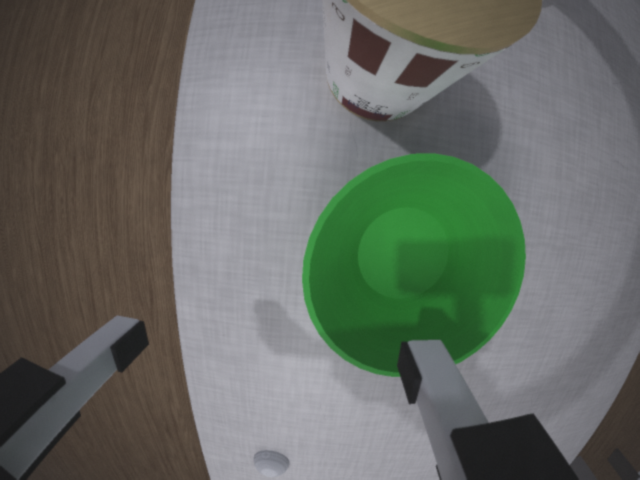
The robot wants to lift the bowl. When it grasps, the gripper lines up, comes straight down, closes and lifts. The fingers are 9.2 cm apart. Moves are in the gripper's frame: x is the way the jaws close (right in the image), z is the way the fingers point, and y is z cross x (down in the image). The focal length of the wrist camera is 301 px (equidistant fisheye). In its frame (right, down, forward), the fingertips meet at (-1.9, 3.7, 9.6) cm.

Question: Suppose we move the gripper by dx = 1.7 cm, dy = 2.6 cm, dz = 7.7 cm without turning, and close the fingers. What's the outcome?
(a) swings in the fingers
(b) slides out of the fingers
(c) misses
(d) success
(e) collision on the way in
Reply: a
